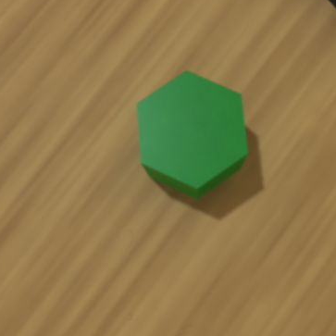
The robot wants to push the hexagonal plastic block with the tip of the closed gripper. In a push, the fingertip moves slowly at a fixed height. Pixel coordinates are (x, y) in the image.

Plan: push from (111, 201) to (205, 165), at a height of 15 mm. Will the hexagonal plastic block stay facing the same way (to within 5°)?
No.

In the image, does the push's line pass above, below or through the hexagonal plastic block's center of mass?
Below it

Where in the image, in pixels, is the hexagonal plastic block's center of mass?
(192, 138)

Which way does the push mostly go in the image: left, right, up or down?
right
